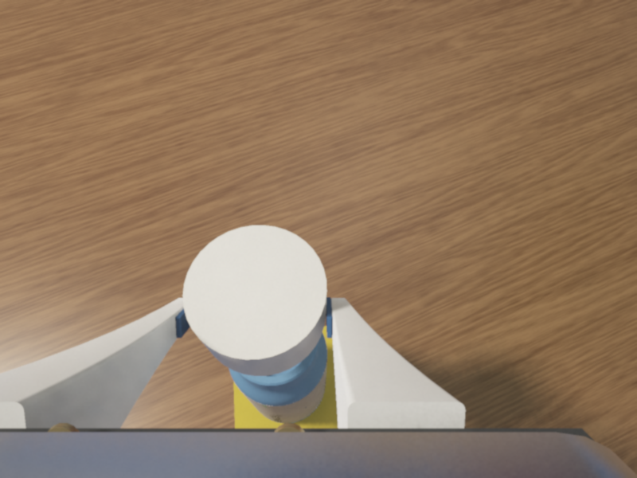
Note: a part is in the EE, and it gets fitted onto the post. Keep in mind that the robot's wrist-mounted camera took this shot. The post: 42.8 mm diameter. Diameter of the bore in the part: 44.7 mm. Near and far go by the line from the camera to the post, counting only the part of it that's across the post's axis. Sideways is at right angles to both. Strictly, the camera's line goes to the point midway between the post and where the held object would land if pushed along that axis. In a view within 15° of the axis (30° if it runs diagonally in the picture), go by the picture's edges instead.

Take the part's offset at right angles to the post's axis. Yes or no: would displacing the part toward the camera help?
No
